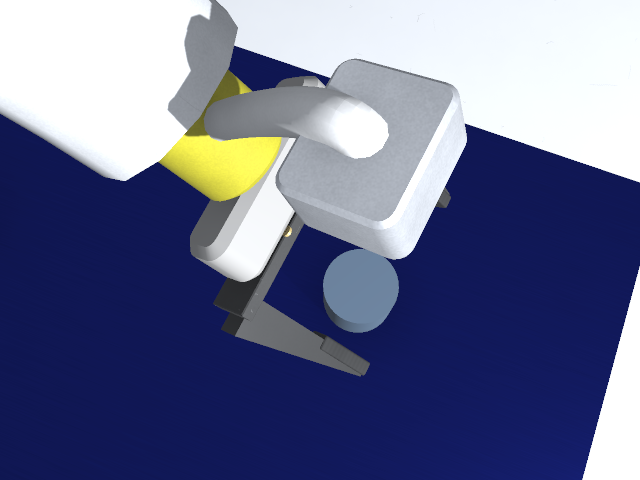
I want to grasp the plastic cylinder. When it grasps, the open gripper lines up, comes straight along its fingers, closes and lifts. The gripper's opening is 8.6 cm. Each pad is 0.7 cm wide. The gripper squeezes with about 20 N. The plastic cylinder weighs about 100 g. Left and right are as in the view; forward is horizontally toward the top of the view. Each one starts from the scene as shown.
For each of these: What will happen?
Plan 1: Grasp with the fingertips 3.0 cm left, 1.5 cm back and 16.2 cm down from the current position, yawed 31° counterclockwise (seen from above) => A finger hits the plastic cylinder on the way in.
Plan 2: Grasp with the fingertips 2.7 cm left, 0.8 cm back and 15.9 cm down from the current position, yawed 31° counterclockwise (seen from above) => A finger hits the plastic cylinder on the way in.
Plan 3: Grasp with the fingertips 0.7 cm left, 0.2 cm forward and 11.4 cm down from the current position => The fingers miss it, and close on air.
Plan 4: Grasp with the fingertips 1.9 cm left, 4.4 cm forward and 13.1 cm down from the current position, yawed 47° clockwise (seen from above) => It slips out as the fingers close.
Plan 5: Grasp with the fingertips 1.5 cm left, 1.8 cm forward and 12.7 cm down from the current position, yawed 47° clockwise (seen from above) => It's held firmly, and lifts cleanly.
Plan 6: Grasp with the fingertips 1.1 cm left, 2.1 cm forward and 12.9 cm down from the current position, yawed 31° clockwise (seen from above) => It's held firmly, and lifts cleanly.
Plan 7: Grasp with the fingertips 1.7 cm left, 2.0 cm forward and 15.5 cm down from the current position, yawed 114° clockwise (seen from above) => It's held firmly, and lifts cleanly.
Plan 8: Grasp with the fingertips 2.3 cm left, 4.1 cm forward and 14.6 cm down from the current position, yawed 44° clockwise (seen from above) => A finger catches its edge, and pushes it aside.
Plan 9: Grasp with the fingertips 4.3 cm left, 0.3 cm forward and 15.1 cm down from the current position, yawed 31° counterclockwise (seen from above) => The fingers miss it, and close on air.
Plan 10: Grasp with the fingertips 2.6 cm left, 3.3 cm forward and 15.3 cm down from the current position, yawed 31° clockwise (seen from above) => It slips out as the fingers close.
